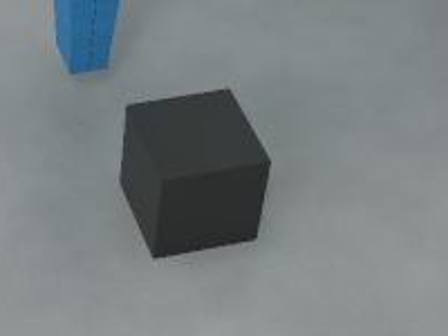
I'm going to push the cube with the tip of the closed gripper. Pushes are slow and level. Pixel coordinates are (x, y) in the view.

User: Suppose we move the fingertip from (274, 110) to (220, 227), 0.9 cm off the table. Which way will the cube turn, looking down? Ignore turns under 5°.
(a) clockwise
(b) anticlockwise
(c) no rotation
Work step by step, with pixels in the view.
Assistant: In the view, it goes mostly down.
The center of mass is at (191, 172). Projected to the push's height, it's at (189, 190).
The push's line passes right of the center of mass.
Pushing down, right of the center of mass, turns it clockwise.
Answer: a
